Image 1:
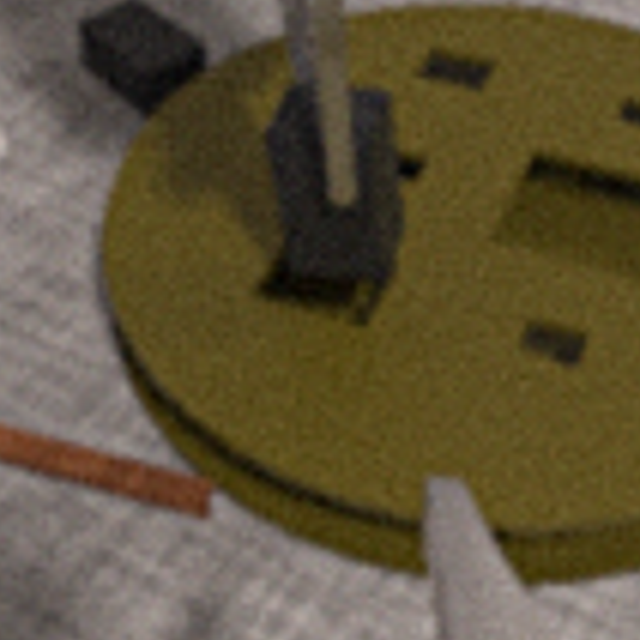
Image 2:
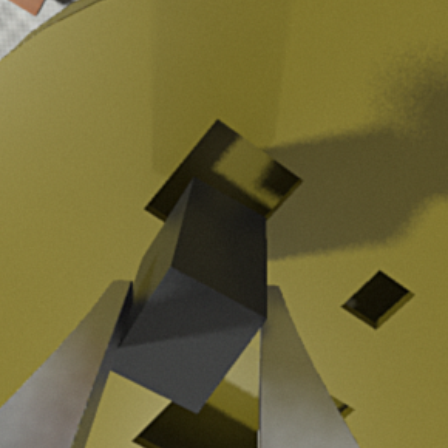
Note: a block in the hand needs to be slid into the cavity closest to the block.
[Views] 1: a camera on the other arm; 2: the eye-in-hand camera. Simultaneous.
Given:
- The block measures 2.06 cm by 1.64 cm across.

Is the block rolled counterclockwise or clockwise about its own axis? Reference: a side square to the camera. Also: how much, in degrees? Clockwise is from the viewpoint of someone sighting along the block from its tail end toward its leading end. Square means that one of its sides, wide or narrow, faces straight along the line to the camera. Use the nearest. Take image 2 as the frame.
21.2° clockwise
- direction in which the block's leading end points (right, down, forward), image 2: [-0.01, -0.38, 0.92]
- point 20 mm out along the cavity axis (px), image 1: (324, 206)
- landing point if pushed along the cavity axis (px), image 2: (208, 212)
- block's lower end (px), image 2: (203, 238)
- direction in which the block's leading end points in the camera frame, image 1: [0.11, 0.70, 0.70]

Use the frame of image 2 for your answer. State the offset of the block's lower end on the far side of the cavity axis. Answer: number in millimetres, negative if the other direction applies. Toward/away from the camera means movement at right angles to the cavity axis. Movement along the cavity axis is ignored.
4.7

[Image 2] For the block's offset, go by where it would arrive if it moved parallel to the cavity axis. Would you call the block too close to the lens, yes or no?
No

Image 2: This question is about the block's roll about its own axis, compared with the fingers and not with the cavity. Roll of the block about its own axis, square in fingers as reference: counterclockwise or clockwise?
clockwise
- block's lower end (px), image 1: (348, 249)
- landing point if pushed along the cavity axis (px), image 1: (348, 284)
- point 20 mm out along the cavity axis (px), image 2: (215, 248)
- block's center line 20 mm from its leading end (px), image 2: (194, 288)
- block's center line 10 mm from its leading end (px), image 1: (343, 213)
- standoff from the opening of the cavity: 10.0 mm
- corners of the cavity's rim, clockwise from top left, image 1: (290, 232), (401, 262), (363, 328), (248, 295)

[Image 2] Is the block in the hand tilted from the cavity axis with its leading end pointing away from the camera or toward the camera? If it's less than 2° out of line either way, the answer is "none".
away

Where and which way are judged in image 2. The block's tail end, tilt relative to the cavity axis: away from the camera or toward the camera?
toward

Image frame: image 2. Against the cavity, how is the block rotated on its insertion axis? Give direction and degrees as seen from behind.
Anticlockwise 6.0°

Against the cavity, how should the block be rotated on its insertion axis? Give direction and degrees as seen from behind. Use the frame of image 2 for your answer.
Clockwise 6.0°
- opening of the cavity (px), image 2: (222, 195)
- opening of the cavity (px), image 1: (325, 278)
